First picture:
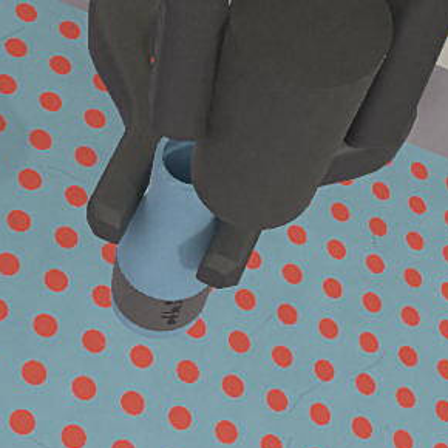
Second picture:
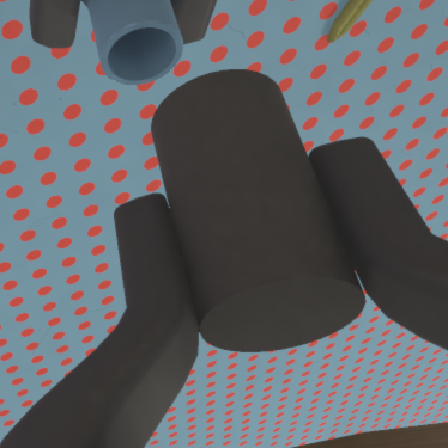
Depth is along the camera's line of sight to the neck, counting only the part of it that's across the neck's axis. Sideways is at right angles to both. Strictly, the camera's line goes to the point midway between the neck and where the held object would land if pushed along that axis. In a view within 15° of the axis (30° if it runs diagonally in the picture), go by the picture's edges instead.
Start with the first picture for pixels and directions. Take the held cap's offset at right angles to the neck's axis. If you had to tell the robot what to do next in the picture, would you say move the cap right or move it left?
I'd say move it left.
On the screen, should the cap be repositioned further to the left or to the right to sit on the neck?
It should be repositioned further to the left.
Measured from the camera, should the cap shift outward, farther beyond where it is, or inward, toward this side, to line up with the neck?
Outward
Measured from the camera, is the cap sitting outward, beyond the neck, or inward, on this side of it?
Inward
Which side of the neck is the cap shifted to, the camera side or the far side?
The camera side, 5.2 mm.
